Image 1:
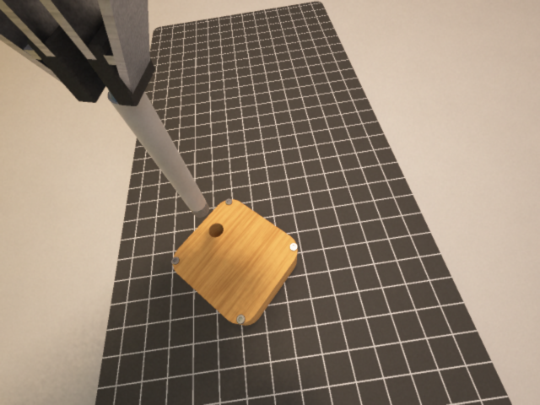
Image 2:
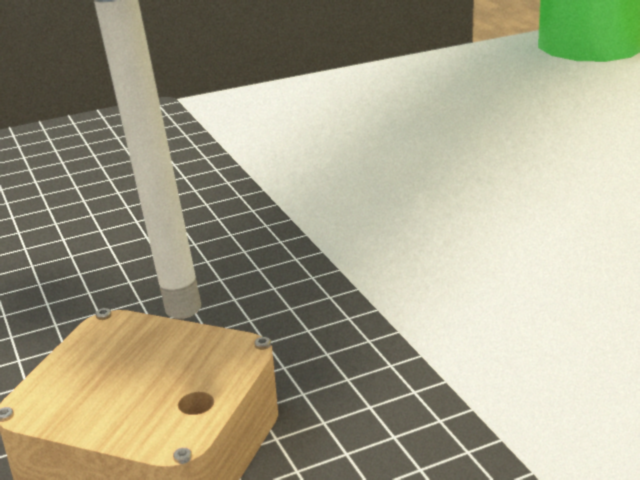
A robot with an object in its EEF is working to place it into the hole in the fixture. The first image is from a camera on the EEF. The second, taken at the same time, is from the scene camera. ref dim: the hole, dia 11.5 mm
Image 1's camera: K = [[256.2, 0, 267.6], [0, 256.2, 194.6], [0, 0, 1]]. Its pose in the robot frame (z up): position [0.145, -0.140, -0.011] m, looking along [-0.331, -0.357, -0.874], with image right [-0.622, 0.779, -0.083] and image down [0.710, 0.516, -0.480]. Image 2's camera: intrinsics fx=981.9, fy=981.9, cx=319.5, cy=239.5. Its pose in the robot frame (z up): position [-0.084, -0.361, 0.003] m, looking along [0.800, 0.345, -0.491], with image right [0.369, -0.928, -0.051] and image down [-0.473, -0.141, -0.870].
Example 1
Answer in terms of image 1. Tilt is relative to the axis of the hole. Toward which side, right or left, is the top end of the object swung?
right
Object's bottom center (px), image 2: [184, 310]
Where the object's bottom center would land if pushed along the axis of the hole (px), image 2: [197, 403]
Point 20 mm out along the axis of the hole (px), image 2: [188, 351]
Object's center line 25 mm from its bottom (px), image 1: [189, 192]
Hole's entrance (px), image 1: [216, 230]
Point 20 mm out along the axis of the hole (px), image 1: [208, 219]
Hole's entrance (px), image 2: [196, 403]
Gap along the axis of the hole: 34.8 mm
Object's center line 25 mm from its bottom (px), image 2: [167, 236]
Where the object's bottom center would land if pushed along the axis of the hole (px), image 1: [215, 229]
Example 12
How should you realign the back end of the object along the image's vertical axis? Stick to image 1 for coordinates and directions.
Tilt it up
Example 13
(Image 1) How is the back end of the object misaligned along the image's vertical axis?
Tilted down
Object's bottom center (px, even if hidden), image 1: [201, 210]
